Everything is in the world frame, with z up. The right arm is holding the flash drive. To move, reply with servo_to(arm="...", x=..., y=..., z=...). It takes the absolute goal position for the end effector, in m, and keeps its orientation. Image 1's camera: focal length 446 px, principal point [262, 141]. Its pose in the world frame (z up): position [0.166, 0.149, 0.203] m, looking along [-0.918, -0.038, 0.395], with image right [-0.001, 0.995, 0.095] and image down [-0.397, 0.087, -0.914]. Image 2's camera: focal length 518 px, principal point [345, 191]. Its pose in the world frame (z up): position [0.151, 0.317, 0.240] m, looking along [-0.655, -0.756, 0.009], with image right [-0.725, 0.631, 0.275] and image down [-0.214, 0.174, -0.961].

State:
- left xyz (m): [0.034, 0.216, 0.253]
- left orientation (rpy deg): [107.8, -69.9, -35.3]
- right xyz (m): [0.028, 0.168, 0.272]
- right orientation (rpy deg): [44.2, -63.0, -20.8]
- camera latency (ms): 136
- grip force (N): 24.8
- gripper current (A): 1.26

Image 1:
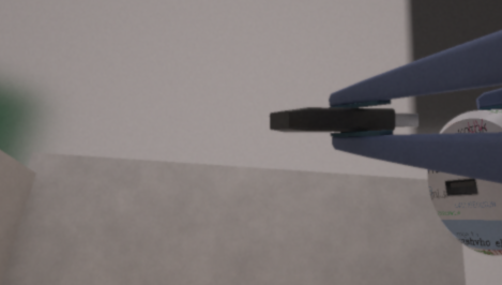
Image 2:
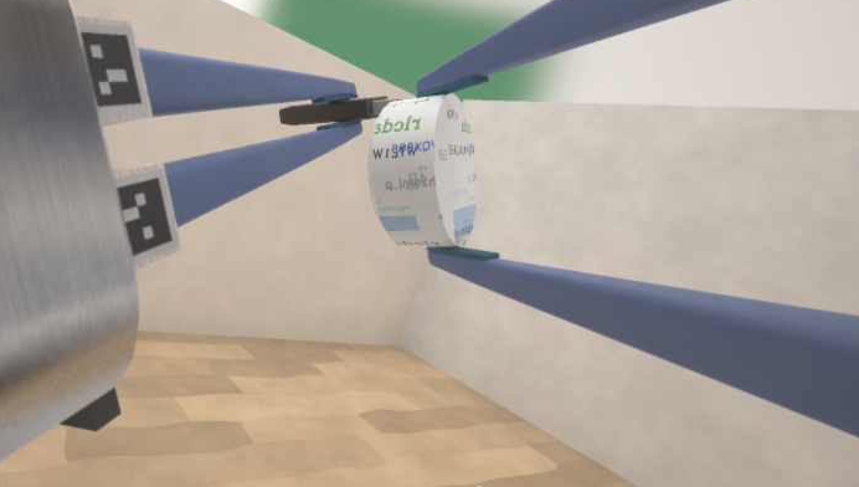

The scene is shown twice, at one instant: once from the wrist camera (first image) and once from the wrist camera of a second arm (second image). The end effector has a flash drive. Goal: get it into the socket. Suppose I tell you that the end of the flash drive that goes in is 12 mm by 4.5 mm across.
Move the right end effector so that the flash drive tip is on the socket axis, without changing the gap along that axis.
servo_to(arm="right", x=0.037, y=0.180, z=0.246)
